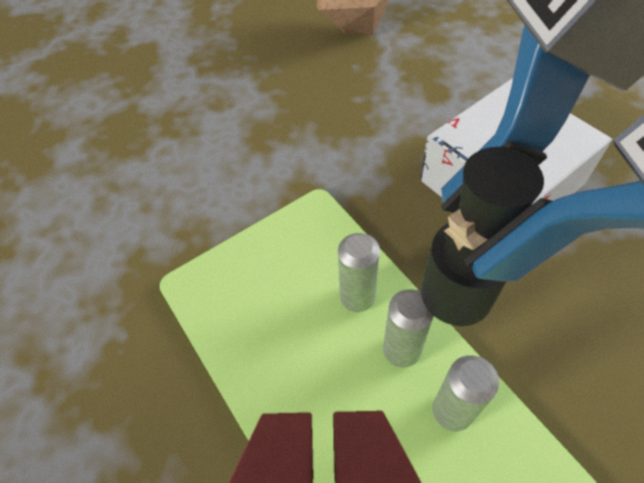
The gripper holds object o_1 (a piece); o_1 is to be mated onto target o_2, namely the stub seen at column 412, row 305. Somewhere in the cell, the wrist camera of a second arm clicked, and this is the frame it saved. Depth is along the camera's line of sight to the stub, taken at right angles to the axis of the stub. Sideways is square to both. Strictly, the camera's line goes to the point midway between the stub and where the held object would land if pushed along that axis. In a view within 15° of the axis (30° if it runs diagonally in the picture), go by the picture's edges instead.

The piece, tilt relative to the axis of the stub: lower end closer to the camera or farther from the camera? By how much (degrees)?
farther, 0.3 degrees
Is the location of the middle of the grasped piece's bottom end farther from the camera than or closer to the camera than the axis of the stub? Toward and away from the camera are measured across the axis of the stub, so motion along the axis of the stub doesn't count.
farther
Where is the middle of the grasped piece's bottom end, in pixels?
(456, 293)
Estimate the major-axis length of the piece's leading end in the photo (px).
74 px
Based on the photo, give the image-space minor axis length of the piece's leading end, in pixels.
62 px
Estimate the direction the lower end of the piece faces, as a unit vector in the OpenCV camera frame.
[0.05, 0.54, 0.84]
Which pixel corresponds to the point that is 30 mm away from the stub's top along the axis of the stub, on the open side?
(427, 239)
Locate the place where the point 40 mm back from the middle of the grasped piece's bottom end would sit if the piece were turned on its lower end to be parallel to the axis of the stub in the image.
(495, 194)
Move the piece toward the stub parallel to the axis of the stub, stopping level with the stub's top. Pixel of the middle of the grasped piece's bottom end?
(456, 294)
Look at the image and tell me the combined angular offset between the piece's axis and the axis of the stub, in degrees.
0.3 degrees
